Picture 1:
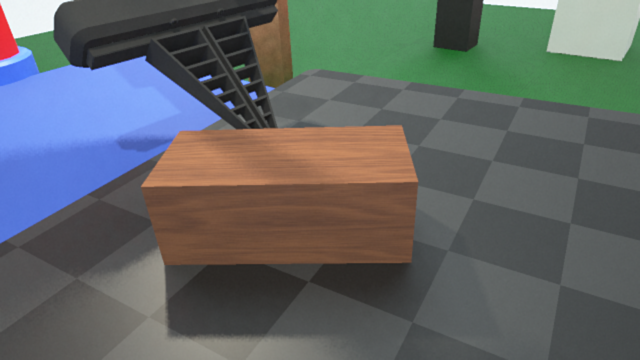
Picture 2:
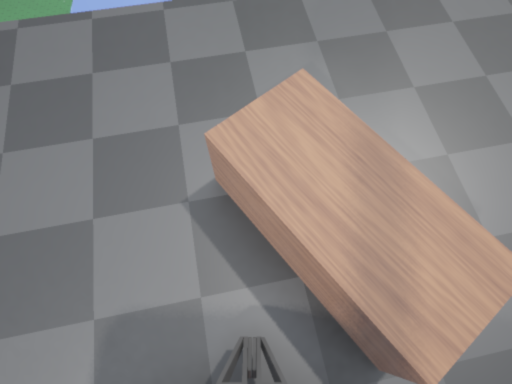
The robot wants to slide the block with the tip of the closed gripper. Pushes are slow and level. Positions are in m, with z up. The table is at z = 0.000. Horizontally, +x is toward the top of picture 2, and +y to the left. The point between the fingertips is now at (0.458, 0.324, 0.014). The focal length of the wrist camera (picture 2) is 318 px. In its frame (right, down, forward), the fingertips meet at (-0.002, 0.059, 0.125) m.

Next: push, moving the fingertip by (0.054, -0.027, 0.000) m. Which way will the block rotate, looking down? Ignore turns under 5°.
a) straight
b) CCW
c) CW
c

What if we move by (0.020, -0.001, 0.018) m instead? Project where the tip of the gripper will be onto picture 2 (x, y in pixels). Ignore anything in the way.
(255, 283)

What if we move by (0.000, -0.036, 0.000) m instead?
(343, 341)

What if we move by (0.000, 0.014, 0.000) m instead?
(217, 341)
